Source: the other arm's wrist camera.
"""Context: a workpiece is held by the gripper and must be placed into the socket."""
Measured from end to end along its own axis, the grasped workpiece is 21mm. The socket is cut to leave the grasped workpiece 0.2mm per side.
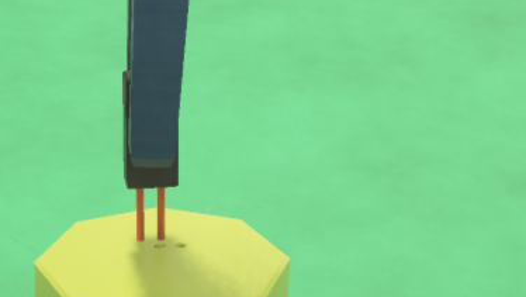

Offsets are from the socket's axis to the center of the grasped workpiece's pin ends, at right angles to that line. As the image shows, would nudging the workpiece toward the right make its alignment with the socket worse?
No

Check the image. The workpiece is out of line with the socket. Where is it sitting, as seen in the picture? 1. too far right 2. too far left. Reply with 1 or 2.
2

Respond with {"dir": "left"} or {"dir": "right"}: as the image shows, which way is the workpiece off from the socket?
{"dir": "left"}

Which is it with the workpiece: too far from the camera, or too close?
Too far from the camera, 1.0 mm.

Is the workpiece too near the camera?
No

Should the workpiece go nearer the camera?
Yes
